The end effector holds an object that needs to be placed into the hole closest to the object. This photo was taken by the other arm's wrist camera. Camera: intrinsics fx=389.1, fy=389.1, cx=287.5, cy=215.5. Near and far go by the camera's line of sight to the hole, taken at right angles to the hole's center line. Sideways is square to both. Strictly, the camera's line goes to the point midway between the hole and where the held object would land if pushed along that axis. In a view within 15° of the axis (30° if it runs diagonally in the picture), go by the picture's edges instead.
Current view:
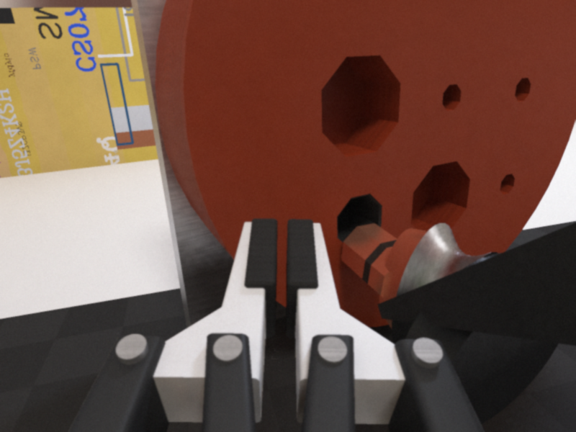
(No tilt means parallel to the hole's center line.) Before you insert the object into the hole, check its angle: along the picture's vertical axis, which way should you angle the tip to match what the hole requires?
Down

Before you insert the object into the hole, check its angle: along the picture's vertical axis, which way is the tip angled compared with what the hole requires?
Up

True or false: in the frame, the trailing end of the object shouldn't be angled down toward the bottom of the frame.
True

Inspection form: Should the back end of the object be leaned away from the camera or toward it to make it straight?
The back end should be leaned 3° toward the camera.

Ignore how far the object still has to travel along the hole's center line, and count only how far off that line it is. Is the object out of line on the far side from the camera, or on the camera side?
On the far side from the camera, 6.6 mm.

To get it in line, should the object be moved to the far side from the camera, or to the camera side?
To the camera side, 6.6 mm.

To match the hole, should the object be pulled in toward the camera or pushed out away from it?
Pulled in

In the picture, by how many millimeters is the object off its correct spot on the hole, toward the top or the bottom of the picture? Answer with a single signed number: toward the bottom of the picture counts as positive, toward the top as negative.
+8.8 mm

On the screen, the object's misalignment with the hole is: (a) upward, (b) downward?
(b) downward
